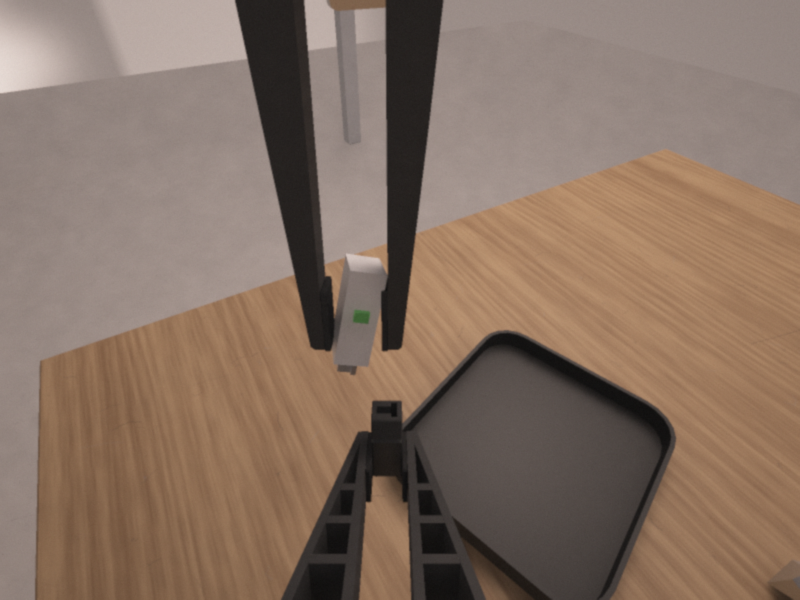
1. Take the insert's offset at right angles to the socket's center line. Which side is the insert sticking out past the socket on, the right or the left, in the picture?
left

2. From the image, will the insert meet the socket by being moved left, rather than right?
No

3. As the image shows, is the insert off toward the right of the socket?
No

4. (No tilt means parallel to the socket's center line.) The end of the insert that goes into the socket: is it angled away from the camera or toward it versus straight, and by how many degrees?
Toward the camera, 4°

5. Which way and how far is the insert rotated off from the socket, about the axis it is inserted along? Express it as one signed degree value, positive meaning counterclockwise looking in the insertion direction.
+10°

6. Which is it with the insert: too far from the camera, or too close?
Too far from the camera, 14.8 mm.

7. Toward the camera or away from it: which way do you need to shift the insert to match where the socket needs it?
Toward

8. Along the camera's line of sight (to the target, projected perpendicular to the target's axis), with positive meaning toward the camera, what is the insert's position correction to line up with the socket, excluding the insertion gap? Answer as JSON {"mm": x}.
{"mm": 14.8}

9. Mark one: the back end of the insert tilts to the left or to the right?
right

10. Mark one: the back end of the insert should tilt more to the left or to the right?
left
